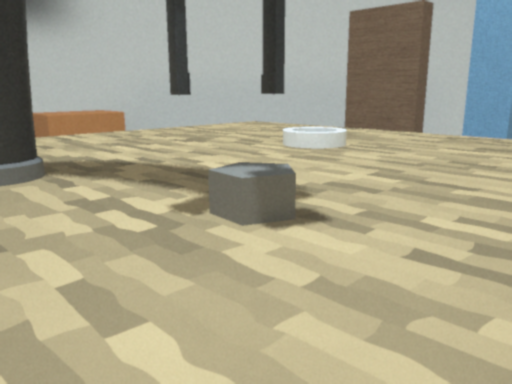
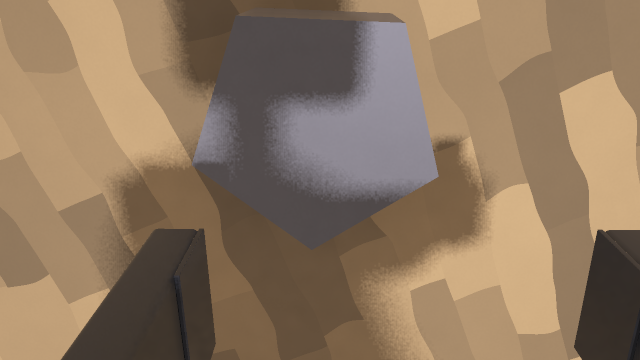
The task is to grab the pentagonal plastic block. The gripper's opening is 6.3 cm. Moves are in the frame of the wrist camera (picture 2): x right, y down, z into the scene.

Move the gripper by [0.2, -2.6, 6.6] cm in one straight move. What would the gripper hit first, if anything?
The pentagonal plastic block

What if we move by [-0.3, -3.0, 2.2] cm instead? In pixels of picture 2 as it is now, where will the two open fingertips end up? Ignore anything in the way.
[220, 124] and [519, 123]

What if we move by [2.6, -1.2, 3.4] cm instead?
[348, 207] and [619, 207]

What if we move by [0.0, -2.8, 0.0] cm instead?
[210, 126] and [584, 125]
